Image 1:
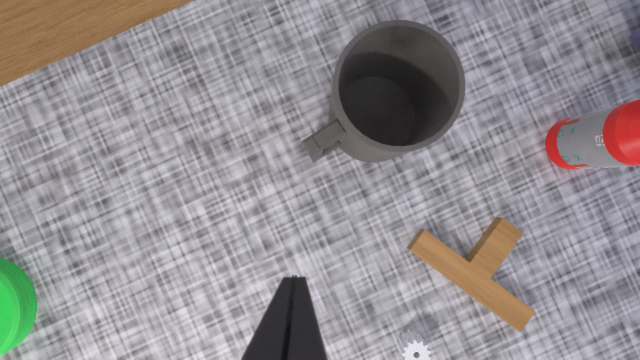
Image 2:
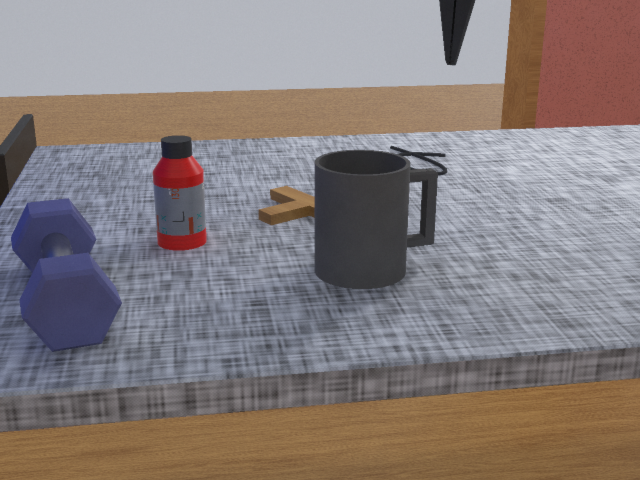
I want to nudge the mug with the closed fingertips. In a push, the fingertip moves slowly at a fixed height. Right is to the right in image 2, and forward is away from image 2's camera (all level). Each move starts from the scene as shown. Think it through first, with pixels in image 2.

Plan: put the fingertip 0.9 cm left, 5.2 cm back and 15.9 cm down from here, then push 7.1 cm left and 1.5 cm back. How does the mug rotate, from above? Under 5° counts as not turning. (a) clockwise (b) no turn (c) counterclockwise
Center of mass: (367, 224)
Path: (438, 248) to (362, 254)
Looking along the push, its line passes 1.5 cm right of the center of mass.
Pushing on the right turns it counterclockwise.
Answer: c

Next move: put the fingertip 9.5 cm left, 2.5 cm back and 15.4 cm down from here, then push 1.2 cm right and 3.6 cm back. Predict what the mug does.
Center of mass: (367, 224)
Path: (344, 231) to (358, 245)
The line of the push goes through the center of mass.
That leaves almost no lever to turn it.
Answer: It slides along with almost no turn.

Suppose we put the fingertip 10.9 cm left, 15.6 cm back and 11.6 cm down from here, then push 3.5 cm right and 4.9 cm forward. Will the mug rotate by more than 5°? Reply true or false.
Center of mass: (367, 224)
Path: (331, 244) to (372, 223)
Looking along the push, its line passes 1.6 cm right of the center of mass.
Pushing on the right turns it counterclockwise.
Answer: true
